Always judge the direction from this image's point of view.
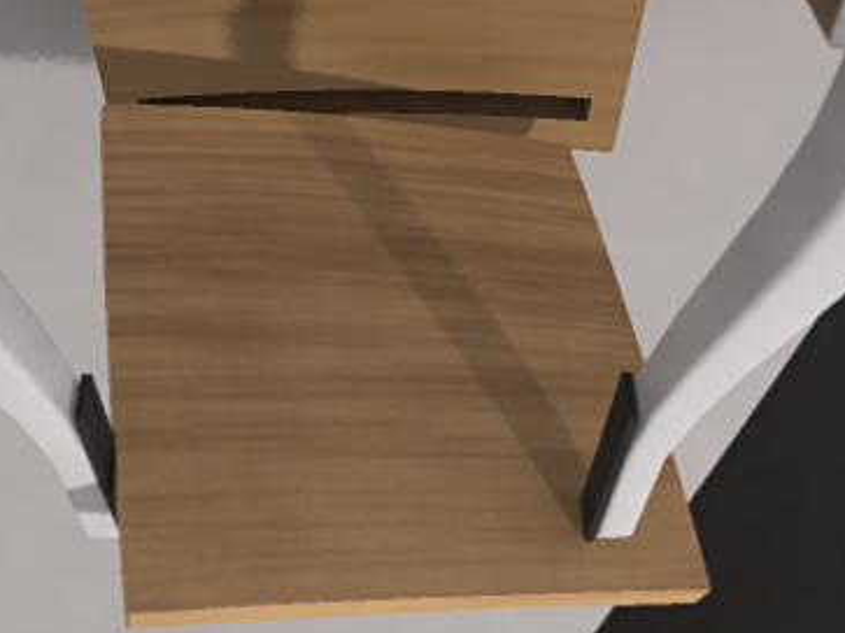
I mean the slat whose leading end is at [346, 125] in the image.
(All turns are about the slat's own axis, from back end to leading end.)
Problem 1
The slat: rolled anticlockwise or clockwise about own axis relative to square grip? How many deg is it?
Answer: clockwise, 15.9 degrees
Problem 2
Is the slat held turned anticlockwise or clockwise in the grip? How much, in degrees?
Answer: clockwise, 15.9 degrees
